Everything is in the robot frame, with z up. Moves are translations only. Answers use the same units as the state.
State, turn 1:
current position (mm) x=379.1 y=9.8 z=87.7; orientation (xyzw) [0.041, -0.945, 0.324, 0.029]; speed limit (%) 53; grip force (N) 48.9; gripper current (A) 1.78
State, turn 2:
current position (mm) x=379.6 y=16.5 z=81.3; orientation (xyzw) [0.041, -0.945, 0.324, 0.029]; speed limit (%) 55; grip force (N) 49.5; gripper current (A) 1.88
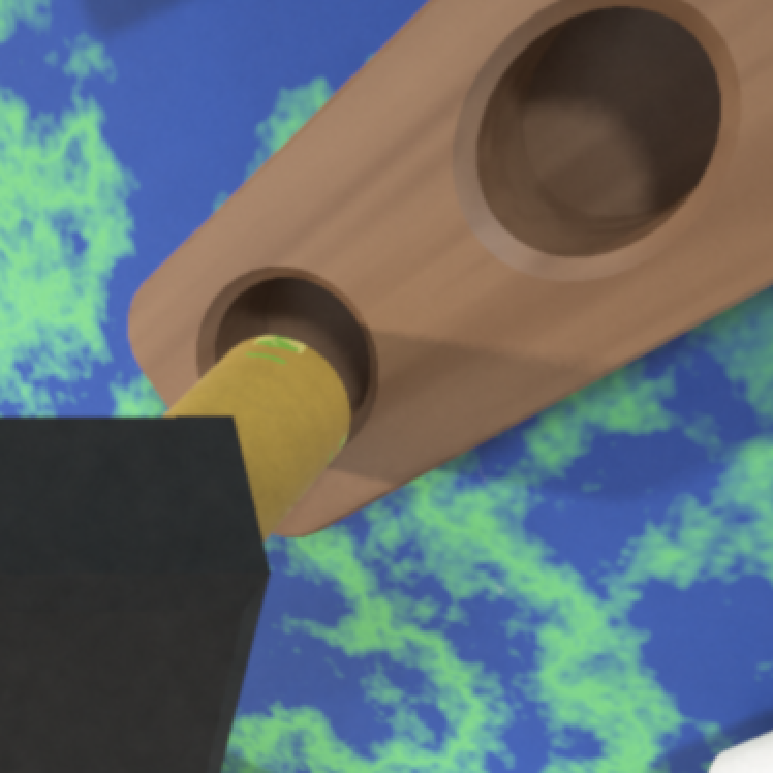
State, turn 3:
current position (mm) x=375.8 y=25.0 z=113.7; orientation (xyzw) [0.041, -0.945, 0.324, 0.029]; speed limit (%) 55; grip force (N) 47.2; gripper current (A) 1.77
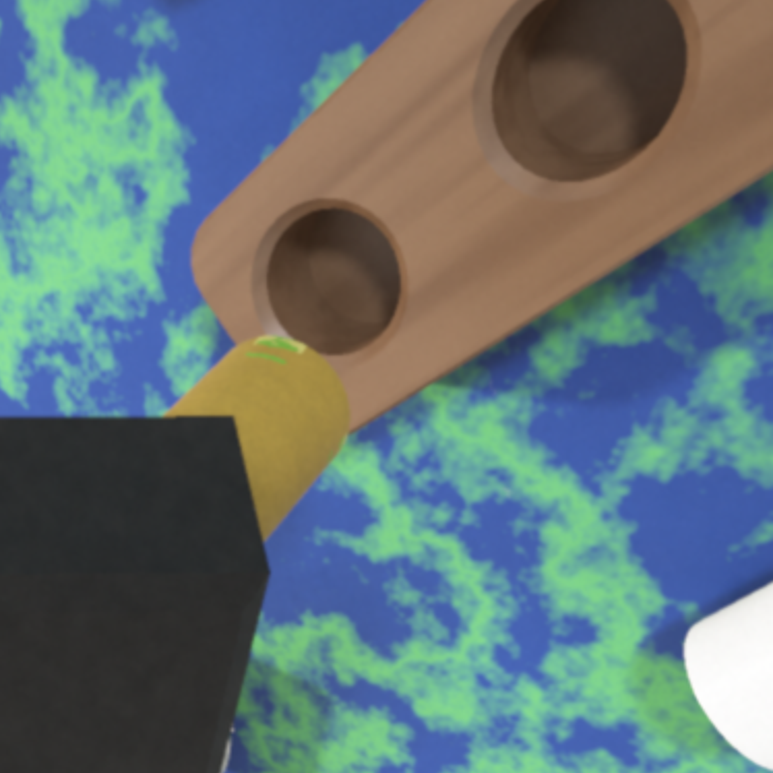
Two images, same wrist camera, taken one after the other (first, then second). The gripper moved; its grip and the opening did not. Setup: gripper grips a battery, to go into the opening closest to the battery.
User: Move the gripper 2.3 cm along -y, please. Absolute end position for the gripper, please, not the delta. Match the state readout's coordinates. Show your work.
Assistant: Now at x=375.8 y=25.0 z=113.7
Move by x=0.0 y=-23.0 z=0.0
x: 375.8 + 0.0 = 375.8
y: 25.0 - 23.0 = 2.0
z: 113.7 + 0.0 = 113.7
Final answer: x=375.8 y=2.0 z=113.7
